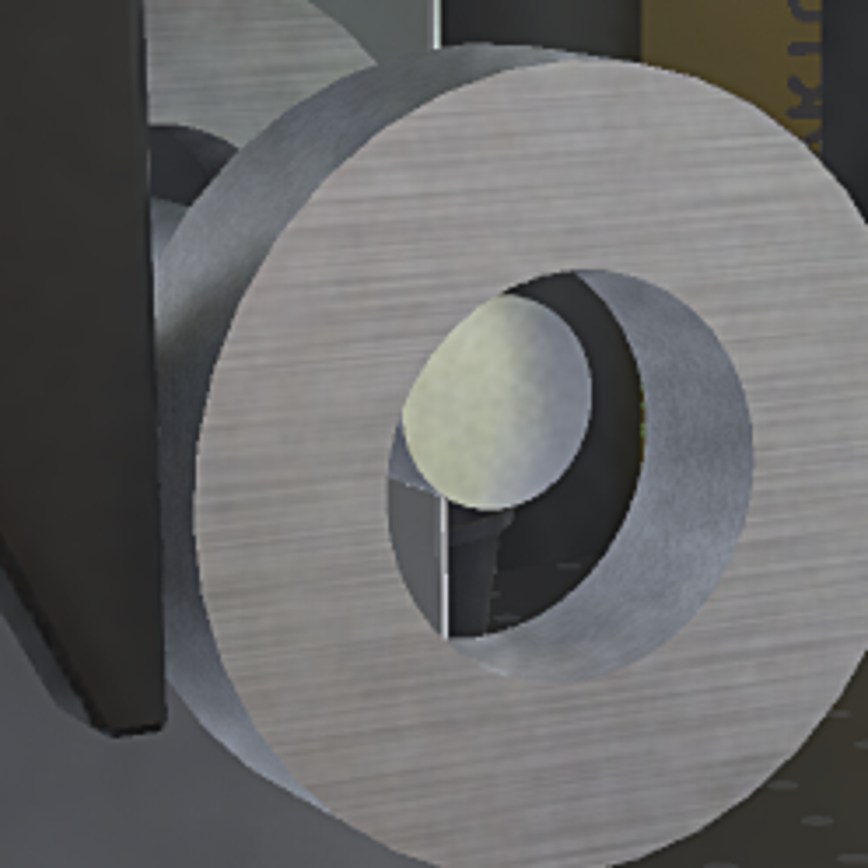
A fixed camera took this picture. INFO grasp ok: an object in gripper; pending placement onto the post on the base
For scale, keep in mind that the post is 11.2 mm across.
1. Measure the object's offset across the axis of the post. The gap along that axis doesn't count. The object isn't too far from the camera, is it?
No, it isn't.
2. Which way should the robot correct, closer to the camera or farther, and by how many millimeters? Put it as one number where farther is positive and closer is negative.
+1.2 mm
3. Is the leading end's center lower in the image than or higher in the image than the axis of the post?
Lower
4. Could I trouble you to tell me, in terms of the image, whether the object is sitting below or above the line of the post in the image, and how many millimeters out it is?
Below, 2.4 mm
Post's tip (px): (498, 403)
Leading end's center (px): (472, 443)
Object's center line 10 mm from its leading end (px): (564, 475)
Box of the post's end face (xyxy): [403, 296, 590, 509]
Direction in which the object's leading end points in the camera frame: [-0.47, -0.24, 0.85]
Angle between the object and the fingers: 90°
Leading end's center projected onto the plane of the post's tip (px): (464, 440)
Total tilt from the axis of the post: 1°
